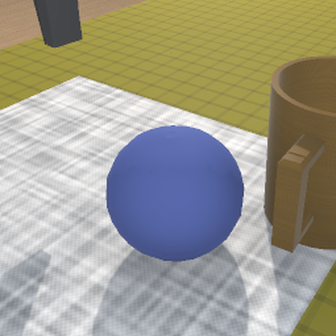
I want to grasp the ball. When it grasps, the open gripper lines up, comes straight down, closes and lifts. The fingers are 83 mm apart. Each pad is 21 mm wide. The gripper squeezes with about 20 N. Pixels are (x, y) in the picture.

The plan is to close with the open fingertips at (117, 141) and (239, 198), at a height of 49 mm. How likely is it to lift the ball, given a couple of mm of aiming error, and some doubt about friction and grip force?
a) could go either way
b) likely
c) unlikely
a
